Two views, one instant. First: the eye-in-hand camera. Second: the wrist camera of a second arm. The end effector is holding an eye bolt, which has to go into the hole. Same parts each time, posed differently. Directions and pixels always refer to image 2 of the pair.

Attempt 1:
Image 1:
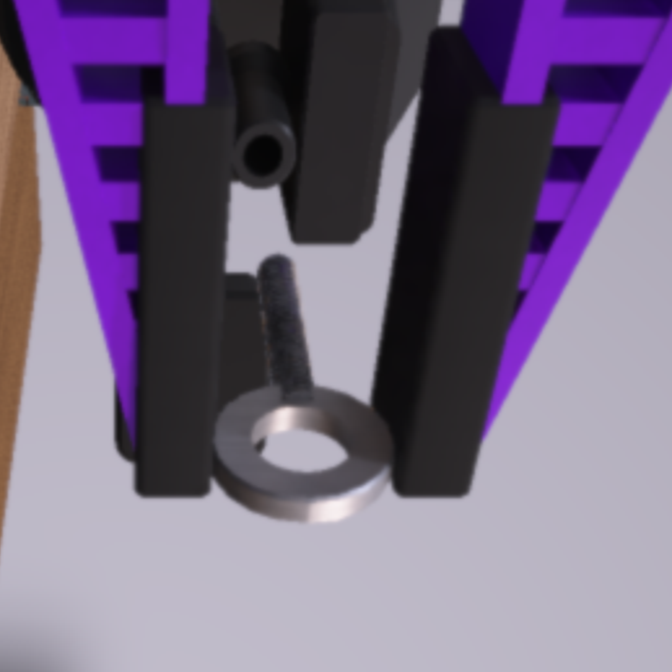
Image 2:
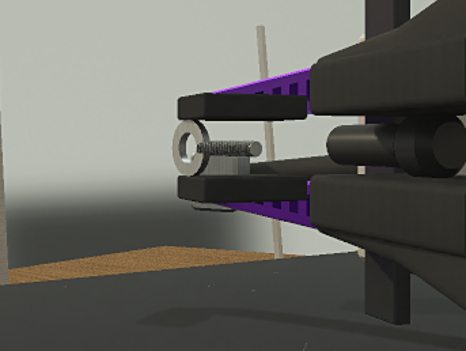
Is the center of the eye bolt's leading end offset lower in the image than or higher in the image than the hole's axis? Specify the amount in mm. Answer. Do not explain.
lower, 0.9 mm
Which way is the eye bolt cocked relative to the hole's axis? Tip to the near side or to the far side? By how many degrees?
far side, 7 degrees
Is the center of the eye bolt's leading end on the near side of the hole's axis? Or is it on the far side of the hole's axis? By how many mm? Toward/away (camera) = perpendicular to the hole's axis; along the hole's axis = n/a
near side, 0.6 mm
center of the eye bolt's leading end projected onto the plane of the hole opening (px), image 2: (339, 149)

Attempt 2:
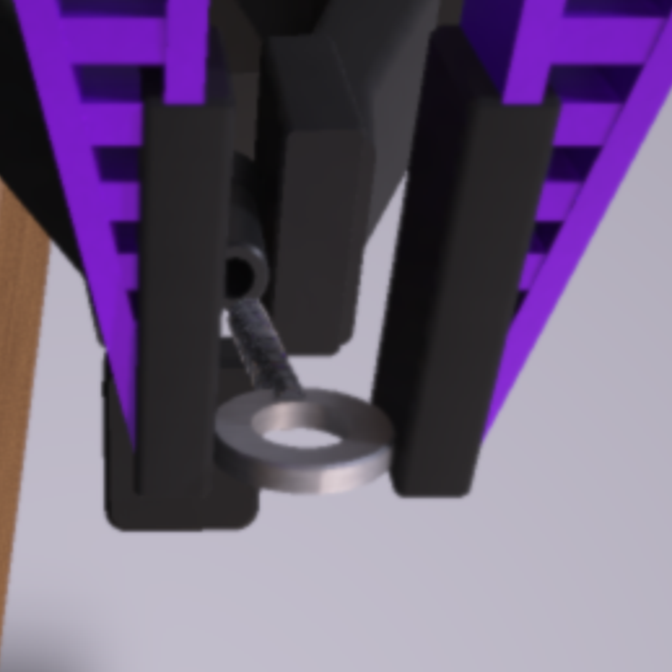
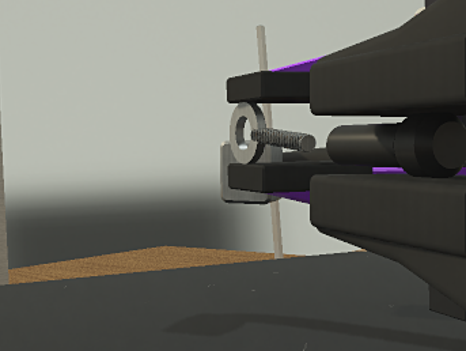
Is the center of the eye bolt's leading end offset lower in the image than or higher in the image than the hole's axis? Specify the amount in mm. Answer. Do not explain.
higher, 0.4 mm
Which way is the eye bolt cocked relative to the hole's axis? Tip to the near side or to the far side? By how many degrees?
near side, 5 degrees
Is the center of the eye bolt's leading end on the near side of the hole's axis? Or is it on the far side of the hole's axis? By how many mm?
far side, 1.2 mm
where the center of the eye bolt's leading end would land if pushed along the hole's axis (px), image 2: (347, 143)

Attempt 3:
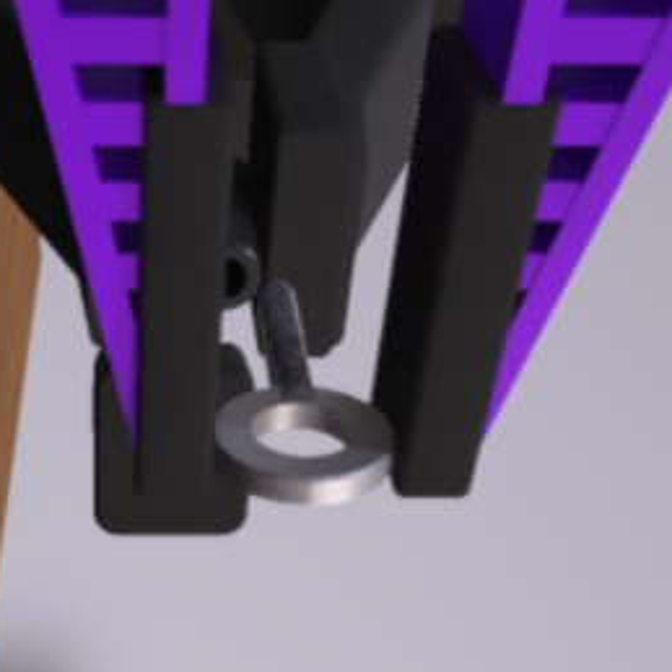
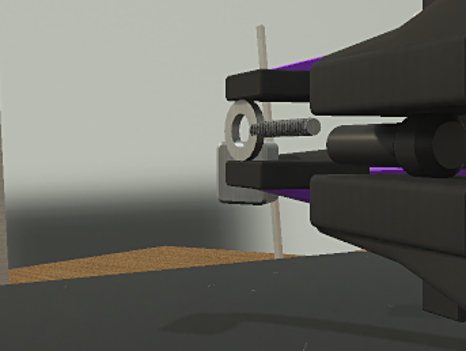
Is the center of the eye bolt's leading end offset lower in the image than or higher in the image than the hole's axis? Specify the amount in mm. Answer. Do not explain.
higher, 3.9 mm
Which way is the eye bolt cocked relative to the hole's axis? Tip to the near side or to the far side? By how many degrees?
0 degrees
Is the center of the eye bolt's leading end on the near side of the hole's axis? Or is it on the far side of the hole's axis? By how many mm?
far side, 3.5 mm
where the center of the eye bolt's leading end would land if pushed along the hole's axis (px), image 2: (356, 124)

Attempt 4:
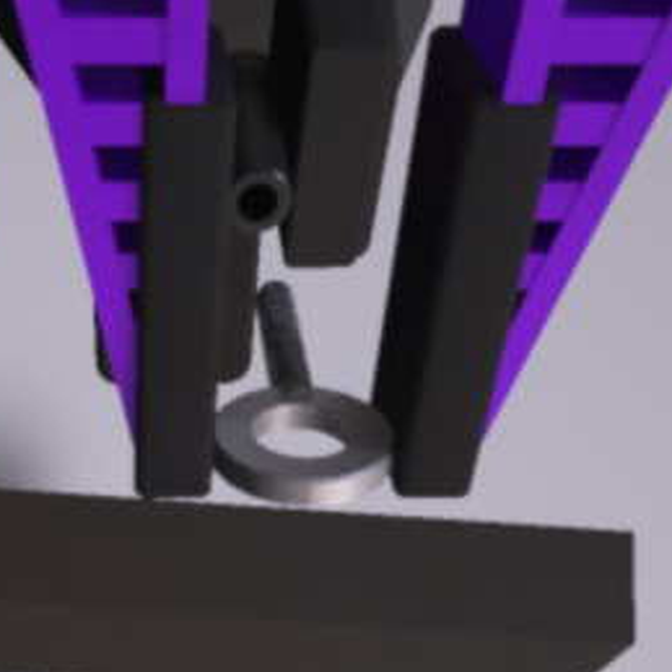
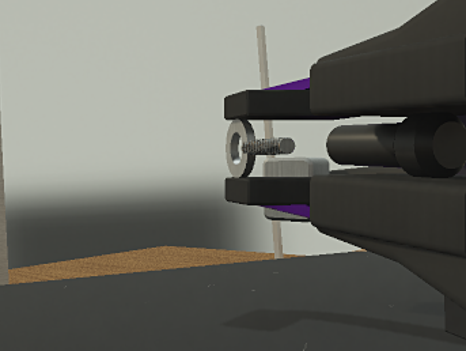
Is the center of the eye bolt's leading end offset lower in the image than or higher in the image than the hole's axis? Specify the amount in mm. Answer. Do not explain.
lower, 0.1 mm
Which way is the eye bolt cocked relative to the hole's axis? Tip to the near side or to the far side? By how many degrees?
near side, 9 degrees
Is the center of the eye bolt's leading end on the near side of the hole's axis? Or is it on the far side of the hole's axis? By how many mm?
far side, 1.3 mm
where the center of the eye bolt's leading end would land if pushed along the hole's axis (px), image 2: (347, 145)

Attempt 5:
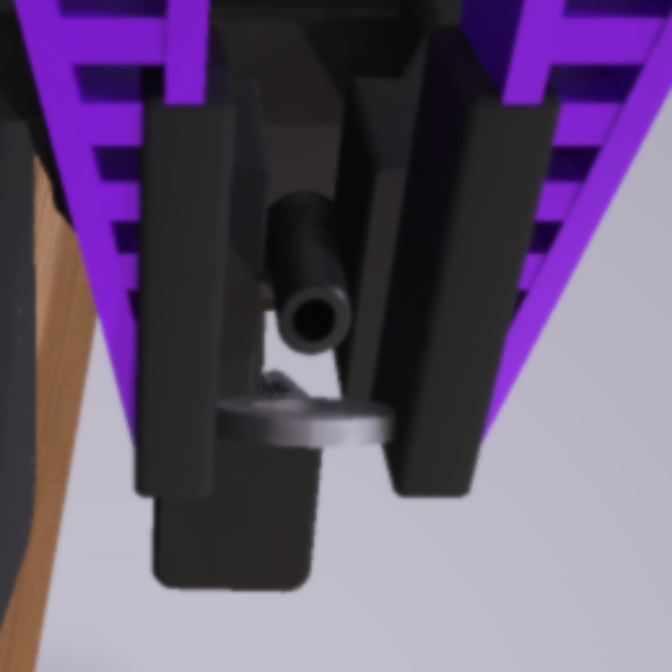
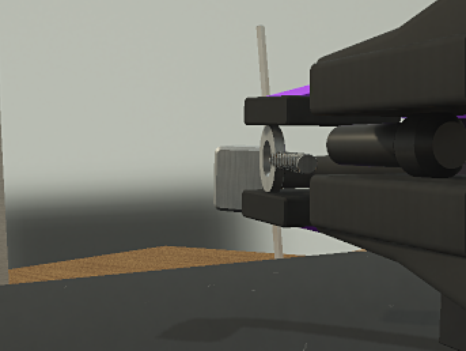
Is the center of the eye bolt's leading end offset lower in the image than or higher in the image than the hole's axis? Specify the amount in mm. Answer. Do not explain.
lower, 3.8 mm
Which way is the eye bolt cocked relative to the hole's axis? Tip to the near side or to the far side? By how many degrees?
near side, 20 degrees
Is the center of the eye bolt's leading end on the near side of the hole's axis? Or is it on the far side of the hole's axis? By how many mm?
near side, 7.0 mm
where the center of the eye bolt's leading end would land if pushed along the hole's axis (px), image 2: (310, 164)

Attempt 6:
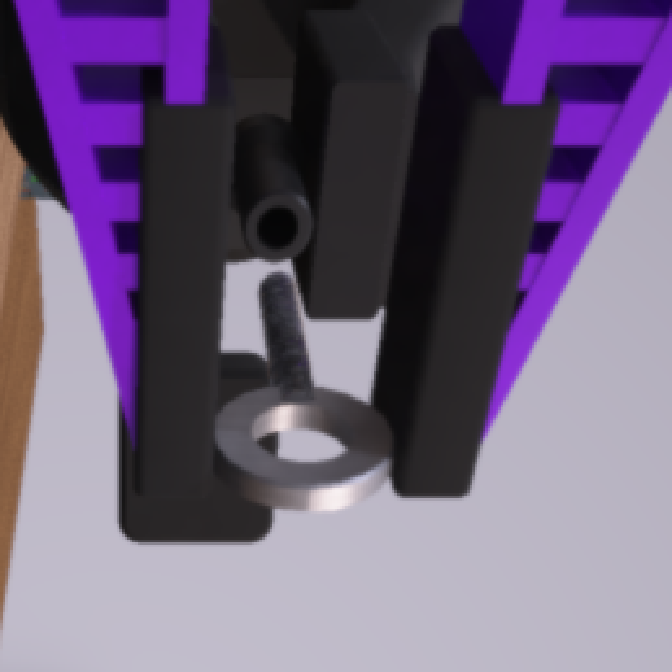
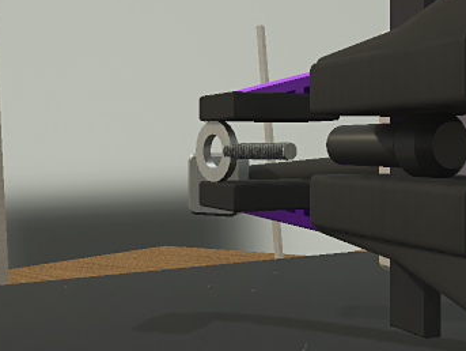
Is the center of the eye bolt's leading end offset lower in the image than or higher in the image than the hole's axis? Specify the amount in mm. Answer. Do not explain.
lower, 1.3 mm
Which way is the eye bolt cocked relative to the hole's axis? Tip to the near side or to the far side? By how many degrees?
far side, 5 degrees
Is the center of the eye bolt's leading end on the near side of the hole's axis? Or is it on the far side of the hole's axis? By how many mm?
near side, 0.8 mm
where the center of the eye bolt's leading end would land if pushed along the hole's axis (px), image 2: (338, 152)
